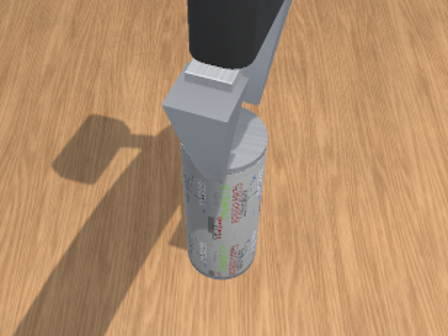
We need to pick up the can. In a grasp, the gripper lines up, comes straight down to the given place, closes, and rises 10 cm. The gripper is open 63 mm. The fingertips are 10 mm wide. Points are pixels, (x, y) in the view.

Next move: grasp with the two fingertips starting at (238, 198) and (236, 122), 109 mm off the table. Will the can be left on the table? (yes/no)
no
